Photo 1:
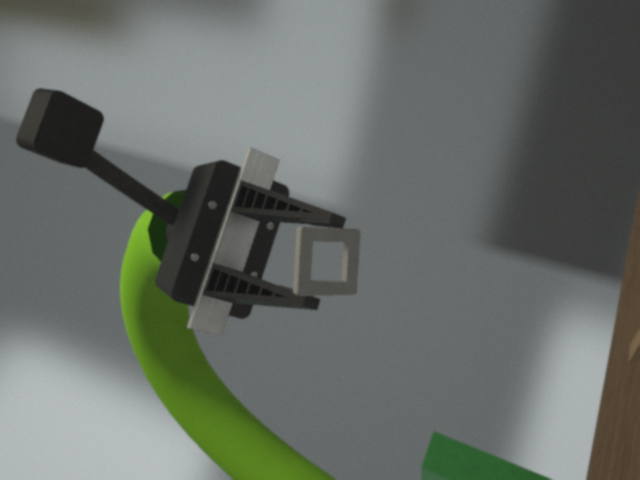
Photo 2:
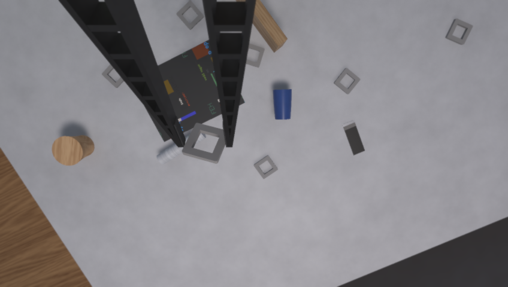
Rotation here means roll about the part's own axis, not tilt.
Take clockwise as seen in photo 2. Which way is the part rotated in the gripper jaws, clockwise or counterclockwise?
clockwise
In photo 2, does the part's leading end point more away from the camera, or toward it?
away
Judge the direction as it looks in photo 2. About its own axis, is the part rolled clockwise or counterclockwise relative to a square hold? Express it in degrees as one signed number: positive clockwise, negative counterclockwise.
+17
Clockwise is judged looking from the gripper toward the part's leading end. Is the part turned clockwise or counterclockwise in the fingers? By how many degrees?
clockwise, 17°
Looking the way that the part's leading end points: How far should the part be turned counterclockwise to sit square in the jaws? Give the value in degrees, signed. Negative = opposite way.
+17
